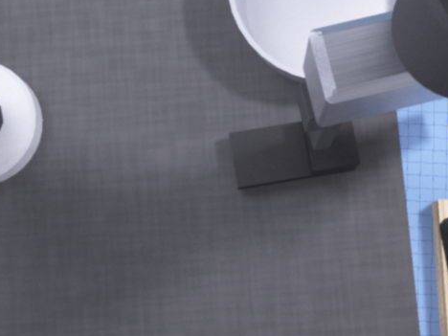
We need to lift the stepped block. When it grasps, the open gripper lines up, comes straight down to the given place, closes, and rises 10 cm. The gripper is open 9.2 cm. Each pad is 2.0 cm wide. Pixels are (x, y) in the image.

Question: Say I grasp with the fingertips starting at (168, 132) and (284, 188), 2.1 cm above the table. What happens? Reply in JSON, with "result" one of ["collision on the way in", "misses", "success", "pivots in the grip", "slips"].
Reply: {"result": "misses"}
